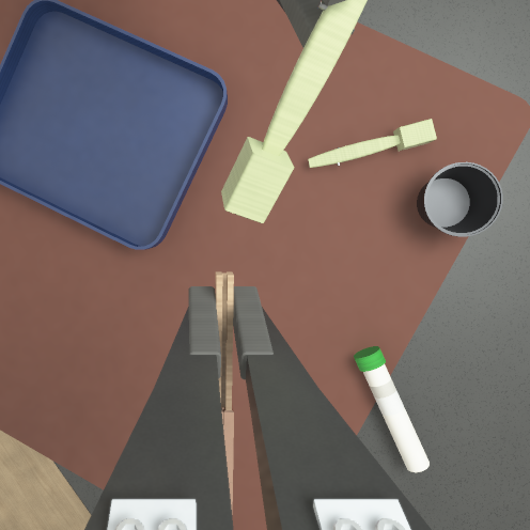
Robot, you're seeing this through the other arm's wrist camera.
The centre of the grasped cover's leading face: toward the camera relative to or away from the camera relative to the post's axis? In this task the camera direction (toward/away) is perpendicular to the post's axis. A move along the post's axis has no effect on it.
Away

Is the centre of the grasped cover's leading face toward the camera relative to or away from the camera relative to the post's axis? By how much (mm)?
Away, 8.8 mm

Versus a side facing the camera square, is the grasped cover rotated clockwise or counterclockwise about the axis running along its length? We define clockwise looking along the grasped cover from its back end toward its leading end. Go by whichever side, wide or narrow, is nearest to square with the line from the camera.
Counterclockwise

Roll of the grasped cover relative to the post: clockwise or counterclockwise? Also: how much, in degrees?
Counterclockwise, 6°

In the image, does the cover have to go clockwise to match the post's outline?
Yes.

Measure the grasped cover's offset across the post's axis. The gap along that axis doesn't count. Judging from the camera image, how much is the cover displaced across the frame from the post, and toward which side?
6.1 mm toward the right

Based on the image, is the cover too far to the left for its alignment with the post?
No

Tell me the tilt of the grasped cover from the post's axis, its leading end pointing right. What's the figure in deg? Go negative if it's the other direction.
-24

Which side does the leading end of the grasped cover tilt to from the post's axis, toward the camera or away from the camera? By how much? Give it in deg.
Away, 21°
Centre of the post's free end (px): (224, 273)
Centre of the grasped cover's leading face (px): (241, 207)
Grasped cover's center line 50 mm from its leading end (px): (306, 81)
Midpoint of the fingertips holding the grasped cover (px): (334, 17)
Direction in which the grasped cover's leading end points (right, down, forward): [-0.37, 0.78, 0.50]
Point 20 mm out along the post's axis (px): (225, 219)
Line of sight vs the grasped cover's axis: 67°
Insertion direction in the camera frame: [0.00, 0.99, 0.17]
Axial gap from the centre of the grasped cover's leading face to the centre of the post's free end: 24.0 mm
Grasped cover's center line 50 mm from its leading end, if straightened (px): (244, 69)
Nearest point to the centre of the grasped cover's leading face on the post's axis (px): (225, 209)
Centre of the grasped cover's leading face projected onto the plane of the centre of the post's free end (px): (240, 269)
